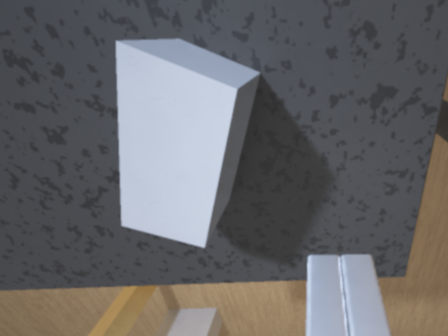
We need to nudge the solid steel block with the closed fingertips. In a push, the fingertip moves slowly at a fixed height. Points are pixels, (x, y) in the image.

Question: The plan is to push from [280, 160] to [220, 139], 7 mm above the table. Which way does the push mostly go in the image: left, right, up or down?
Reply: left

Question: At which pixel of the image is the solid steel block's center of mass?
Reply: [192, 147]

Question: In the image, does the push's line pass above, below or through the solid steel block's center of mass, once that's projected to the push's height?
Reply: Through it

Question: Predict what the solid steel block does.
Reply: It slides along with almost no turn.
